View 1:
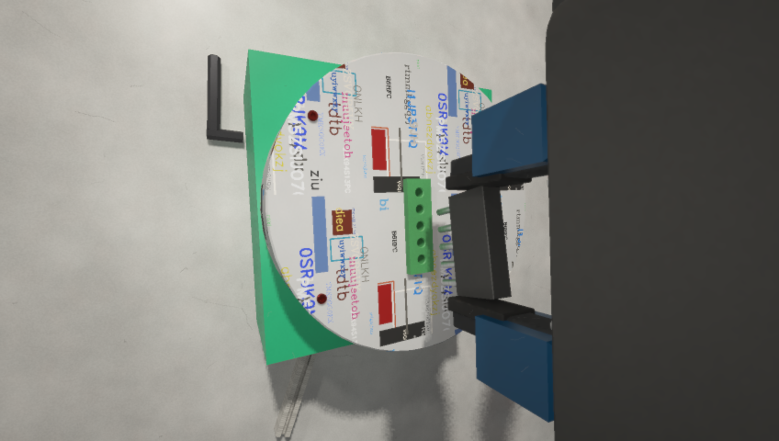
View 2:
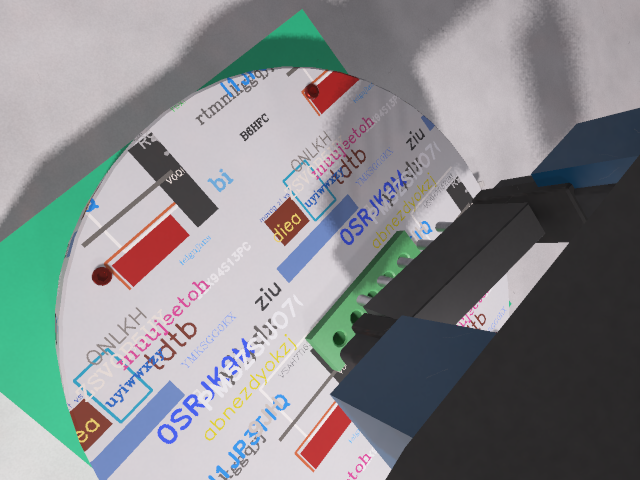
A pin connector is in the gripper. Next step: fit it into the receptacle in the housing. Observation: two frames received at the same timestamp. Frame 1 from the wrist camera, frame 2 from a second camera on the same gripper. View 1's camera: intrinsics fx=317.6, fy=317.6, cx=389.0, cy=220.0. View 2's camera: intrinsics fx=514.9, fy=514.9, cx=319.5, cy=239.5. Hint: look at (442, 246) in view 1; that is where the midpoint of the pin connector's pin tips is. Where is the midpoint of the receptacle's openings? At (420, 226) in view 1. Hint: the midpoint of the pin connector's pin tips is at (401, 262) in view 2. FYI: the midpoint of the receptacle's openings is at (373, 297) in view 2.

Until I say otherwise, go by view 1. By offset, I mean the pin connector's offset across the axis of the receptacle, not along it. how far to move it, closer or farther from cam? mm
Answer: closer, 6.8 mm
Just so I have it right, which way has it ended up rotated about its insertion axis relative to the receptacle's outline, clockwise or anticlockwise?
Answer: Clockwise
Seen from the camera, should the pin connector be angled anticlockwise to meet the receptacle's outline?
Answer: Yes
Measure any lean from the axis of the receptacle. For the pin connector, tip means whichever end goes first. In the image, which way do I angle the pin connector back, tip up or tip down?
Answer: Tip up
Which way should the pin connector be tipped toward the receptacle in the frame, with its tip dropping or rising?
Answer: rising
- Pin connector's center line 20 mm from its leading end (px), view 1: (471, 243)
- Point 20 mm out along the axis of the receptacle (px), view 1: (446, 228)
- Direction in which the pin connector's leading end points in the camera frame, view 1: [-0.45, 0.14, 0.88]
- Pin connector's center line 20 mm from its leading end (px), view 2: (443, 269)
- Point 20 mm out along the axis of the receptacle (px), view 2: (417, 301)
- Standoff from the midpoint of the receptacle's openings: 0.95 cm
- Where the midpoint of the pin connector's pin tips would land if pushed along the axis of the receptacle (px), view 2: (382, 262)
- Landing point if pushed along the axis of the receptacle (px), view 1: (430, 244)
